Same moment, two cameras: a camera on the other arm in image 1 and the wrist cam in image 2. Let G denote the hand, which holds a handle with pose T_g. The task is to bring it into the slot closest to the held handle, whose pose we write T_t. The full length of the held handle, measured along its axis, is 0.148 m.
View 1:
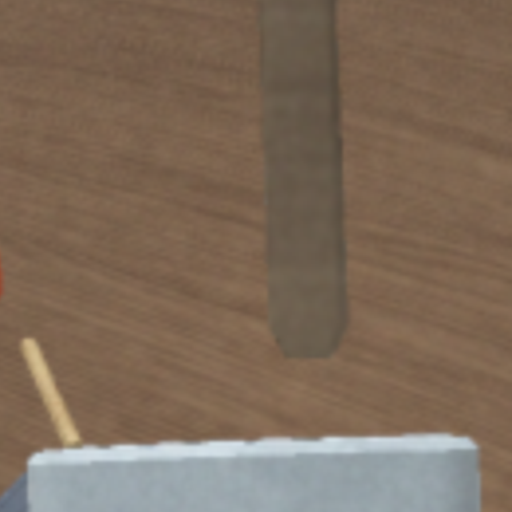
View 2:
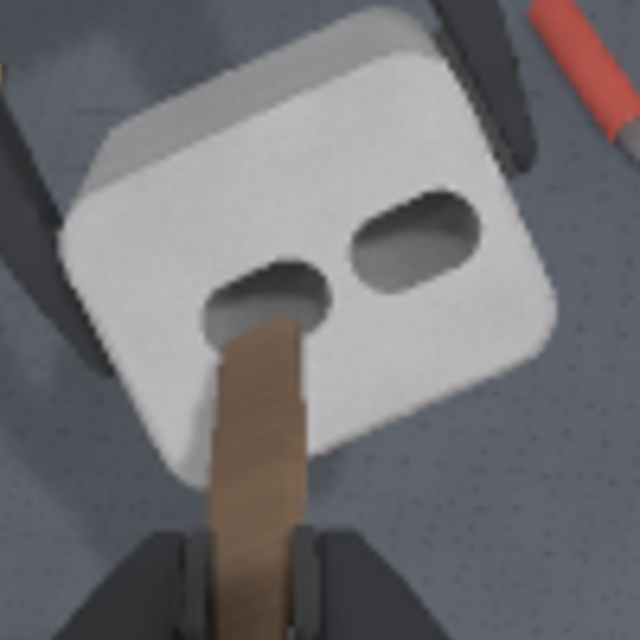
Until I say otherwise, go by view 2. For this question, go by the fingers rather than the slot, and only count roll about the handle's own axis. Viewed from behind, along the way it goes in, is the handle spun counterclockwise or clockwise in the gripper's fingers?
counterclockwise

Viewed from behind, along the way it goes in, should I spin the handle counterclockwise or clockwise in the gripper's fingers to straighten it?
clockwise

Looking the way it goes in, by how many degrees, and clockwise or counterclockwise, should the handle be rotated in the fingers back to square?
It should be rotated 24° clockwise back to square.
